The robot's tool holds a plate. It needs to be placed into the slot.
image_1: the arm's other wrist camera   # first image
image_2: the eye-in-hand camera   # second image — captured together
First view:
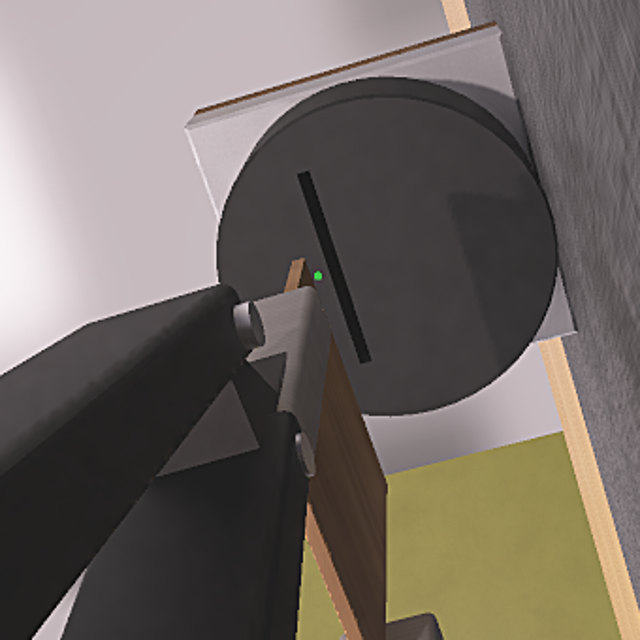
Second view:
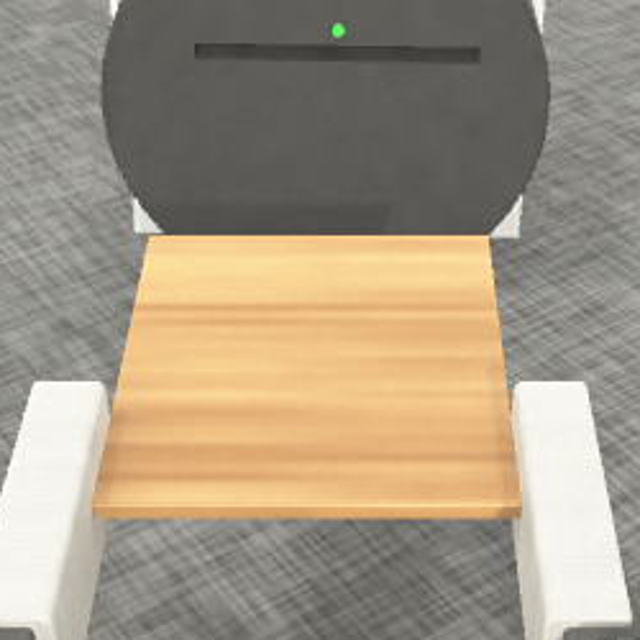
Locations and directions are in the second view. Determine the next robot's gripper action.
Move the plate 2 mm right and 4 mm toward the camera. Then guide it straight in.
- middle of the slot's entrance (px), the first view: (335, 270)
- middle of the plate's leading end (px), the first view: (341, 376)
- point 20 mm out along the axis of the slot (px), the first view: (330, 301)
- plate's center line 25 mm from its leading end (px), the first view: (334, 443)
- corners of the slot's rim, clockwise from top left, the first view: (296, 174), (309, 170), (372, 361), (360, 364)
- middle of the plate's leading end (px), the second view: (318, 242)
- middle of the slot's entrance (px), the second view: (337, 53)
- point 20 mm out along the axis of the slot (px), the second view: (337, 107)
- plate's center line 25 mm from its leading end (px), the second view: (314, 345)
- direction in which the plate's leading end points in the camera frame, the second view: [0.00, -0.66, 0.75]
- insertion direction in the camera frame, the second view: [-0.01, -0.66, 0.75]
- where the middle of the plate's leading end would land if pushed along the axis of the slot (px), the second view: (323, 72)
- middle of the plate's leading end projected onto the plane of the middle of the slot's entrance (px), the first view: (352, 275)
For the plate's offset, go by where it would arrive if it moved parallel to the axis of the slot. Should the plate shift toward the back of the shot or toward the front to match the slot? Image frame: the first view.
Toward the front
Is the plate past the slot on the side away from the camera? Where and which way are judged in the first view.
Yes
